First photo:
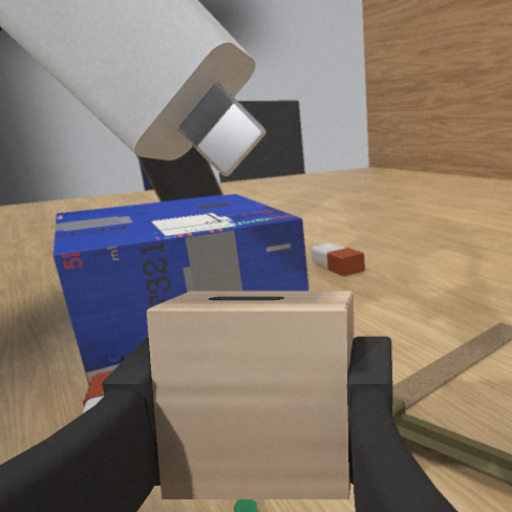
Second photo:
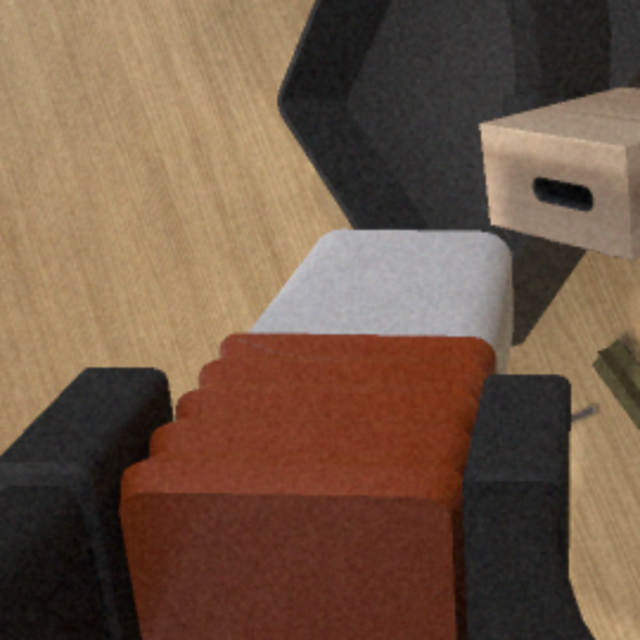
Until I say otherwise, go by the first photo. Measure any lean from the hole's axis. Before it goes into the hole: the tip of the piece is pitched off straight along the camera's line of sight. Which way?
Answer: Toward the lens
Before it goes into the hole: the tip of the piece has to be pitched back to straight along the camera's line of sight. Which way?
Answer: Away from the lens
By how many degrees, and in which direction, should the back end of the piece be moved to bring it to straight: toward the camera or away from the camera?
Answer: 18°, toward the camera
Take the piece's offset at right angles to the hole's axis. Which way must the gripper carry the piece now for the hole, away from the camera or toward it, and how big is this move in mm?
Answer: Toward the camera, 2.6 mm.
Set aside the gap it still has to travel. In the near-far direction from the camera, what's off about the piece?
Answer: It's too far from the camera.
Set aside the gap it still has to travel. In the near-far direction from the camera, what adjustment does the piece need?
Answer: Move it nearer the camera.
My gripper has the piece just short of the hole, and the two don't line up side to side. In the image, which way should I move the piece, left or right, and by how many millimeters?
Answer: Left, 0.8 mm
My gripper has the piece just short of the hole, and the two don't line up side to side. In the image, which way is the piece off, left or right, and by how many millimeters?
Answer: Right, 0.8 mm
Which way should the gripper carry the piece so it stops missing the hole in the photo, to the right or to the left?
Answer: It should carry it to the left.
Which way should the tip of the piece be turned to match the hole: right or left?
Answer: Left
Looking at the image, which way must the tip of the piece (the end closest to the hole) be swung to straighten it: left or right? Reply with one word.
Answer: left
